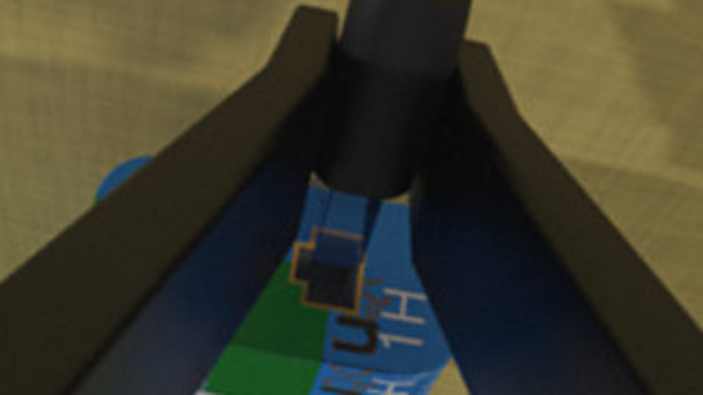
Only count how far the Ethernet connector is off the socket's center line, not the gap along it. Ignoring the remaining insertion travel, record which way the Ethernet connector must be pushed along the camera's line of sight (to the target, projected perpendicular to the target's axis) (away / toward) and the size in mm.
Toward, 0.8 mm
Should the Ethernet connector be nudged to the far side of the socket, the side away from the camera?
No
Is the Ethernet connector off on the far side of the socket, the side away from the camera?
Yes
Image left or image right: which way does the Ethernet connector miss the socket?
Image left
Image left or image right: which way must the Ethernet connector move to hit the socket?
Image right
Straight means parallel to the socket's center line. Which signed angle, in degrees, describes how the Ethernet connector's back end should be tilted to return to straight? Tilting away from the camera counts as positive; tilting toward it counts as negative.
-11°
